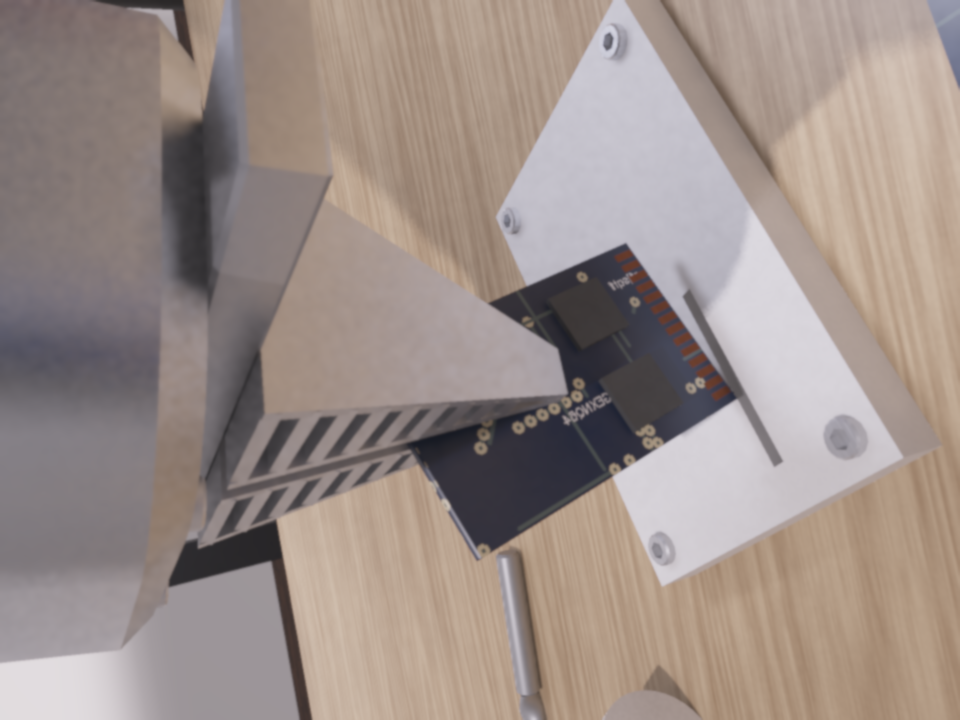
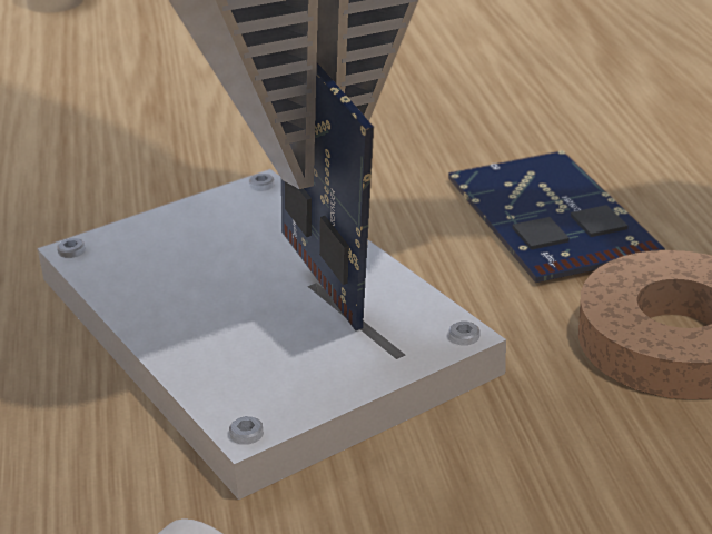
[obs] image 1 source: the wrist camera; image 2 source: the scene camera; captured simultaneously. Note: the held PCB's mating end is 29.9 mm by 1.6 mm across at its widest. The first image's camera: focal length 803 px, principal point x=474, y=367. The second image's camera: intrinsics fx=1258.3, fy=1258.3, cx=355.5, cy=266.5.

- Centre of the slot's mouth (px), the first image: x=730, y=374
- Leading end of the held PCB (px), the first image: x=678, y=320
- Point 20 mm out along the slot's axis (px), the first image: x=625, y=395
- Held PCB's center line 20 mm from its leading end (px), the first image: x=585, y=369
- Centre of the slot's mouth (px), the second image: x=354, y=319
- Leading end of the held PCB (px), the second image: x=320, y=279
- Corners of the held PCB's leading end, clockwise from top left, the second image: x=281, y=233, x=288, y=230, x=362, y=328, x=355, y=331
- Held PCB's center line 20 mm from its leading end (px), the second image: x=322, y=204
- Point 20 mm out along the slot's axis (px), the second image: x=349, y=228
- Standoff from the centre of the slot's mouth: 3.7 mm
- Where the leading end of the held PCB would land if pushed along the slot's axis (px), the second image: x=321, y=295
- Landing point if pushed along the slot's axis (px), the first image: x=696, y=317

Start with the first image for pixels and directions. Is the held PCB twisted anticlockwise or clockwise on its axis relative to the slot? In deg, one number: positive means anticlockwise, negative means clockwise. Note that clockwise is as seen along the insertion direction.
-4

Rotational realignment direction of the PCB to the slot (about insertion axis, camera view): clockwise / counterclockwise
counterclockwise

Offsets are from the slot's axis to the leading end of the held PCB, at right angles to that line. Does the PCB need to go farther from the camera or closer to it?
Closer to the camera, by 4.8 mm.

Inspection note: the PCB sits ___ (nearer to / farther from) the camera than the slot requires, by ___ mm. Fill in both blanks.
Farther from, 4.8 mm

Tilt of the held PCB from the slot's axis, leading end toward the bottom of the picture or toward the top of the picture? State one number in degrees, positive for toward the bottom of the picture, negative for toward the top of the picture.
-14

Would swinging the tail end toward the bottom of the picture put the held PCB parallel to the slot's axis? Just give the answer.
No

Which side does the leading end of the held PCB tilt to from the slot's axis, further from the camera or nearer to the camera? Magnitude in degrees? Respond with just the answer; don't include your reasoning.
Further, 2°

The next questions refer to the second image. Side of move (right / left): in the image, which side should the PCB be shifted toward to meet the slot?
Right
